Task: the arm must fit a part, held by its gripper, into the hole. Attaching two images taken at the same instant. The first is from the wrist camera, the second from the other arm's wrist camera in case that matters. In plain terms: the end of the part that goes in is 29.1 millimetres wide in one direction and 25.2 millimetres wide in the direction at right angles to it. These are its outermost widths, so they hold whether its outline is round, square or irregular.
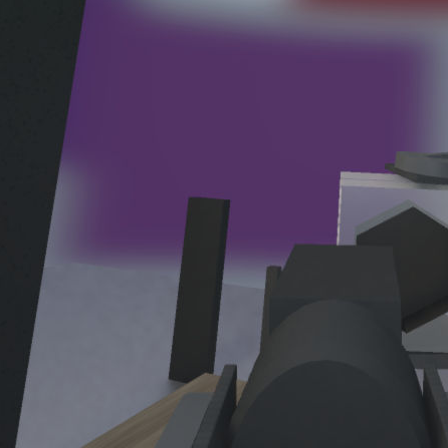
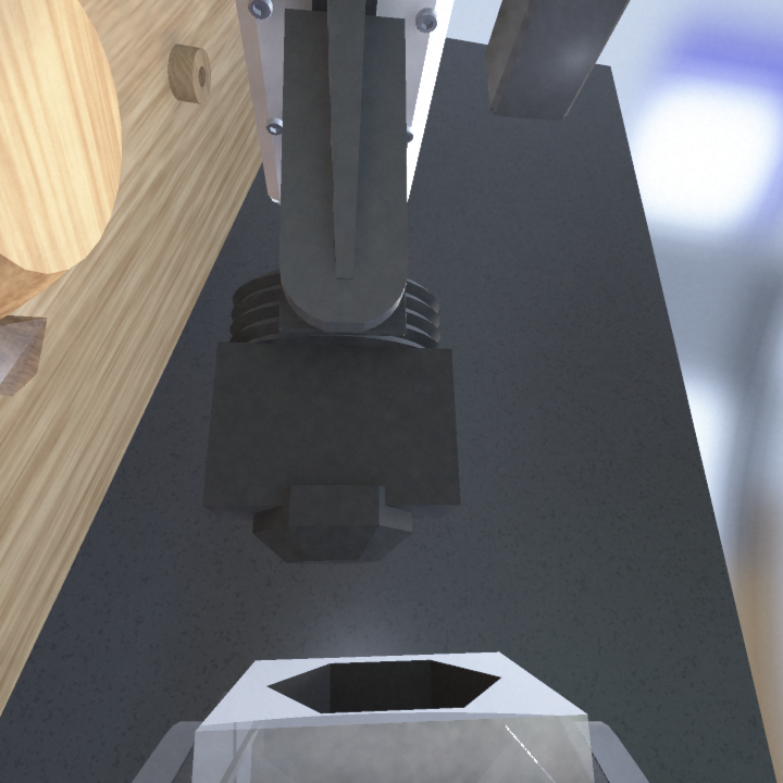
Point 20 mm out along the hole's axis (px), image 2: (383, 536)
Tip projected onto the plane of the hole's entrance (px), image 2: (332, 659)
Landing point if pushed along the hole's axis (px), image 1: (342, 297)
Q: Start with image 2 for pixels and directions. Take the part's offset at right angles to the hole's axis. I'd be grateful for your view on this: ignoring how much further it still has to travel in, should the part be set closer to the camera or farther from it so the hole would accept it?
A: closer
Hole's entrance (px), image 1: (409, 269)
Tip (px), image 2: (333, 562)
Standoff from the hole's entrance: 16 mm
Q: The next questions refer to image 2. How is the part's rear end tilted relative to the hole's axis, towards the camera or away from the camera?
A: Away
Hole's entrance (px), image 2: (385, 681)
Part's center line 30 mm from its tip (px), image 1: (336, 404)
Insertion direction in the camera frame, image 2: [0.02, 0.96, -0.27]
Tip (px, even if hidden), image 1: (343, 326)
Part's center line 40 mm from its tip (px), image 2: (336, 357)
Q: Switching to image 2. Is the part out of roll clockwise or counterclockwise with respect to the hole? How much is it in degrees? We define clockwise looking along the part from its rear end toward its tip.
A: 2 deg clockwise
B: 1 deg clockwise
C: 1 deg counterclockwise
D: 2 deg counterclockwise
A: D
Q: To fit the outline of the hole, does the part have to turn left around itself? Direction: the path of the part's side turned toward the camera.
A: Yes
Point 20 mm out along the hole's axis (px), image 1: (423, 301)
